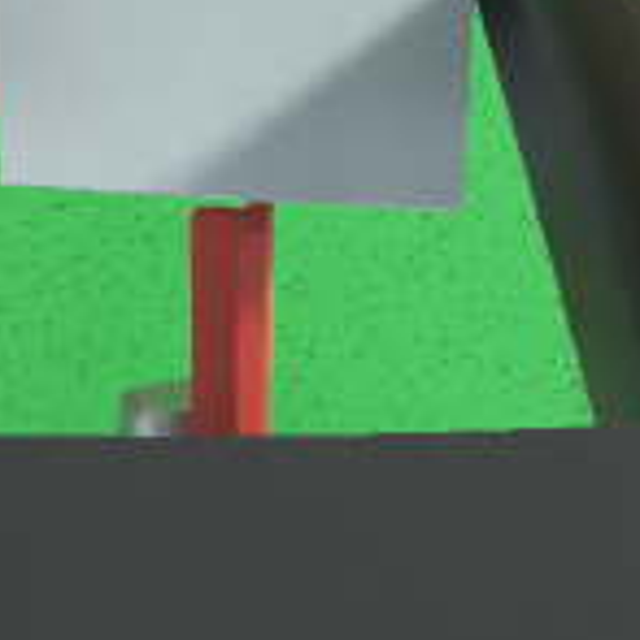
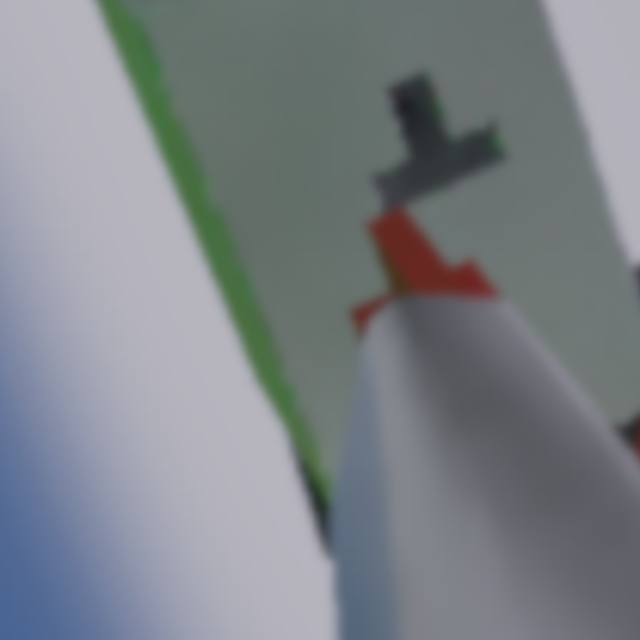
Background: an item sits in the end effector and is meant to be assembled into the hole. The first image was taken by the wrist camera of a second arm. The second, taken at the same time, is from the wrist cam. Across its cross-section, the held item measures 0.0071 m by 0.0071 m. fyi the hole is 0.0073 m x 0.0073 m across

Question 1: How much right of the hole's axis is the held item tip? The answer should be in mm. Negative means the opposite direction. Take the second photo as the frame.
-2.9

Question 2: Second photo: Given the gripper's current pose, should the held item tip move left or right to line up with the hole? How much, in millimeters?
2.9 mm right

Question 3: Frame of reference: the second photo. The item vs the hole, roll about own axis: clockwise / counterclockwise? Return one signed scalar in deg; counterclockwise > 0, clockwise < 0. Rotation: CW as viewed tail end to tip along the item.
-1

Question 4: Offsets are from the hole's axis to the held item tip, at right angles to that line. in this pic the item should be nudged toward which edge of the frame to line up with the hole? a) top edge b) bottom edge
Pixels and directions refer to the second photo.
a

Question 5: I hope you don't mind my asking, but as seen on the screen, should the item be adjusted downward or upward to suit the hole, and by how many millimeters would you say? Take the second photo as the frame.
Upward, 4.9 mm

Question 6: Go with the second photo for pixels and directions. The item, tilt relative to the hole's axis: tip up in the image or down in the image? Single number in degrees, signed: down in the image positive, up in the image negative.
0

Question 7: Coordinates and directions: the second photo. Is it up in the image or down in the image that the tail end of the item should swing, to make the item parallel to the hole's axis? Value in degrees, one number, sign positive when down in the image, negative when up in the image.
0
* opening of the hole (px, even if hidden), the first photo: (187, 157)
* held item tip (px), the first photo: (231, 209)
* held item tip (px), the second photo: (401, 264)
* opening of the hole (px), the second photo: (426, 135)
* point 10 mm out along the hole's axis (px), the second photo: (487, 201)
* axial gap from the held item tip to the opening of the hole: 6.9 mm
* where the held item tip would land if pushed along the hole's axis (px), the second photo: (363, 216)
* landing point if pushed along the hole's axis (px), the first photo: (231, 138)
